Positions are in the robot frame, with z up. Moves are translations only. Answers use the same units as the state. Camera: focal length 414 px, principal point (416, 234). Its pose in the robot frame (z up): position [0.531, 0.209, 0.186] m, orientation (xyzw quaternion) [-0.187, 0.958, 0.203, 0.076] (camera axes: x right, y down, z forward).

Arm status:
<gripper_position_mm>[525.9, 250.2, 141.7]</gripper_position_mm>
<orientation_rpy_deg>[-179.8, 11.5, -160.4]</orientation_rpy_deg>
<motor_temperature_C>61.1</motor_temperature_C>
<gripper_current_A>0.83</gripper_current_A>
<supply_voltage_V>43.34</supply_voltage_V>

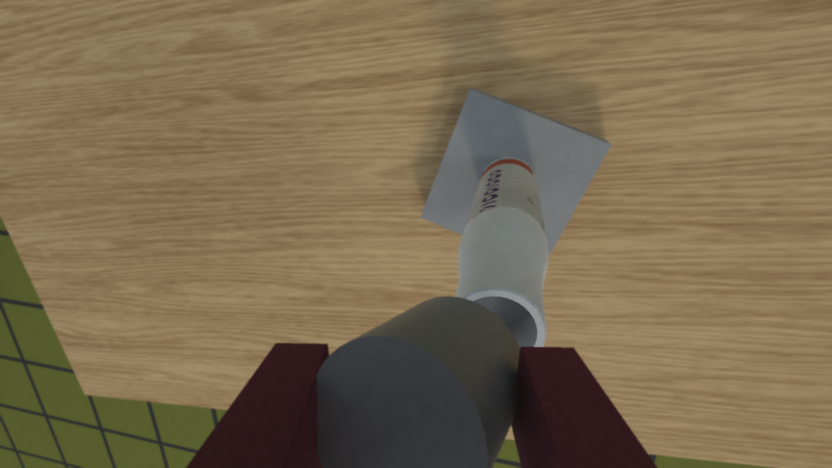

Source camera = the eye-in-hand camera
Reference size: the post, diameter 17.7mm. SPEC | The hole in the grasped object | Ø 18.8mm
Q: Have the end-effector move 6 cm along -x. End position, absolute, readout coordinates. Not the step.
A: [465.9, 250.2, 141.7]
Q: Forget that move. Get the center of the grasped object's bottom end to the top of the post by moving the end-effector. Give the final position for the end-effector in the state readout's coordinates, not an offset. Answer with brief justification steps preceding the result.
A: Now at [525.9, 250.2, 141.7]
Move by [-6.2, -0.4, -13.2]
x: 525.9 - 6.2 = 519.7
y: 250.2 - 0.4 = 249.8
z: 141.7 - 13.2 = 128.5
Final answer: [519.7, 249.8, 128.5]
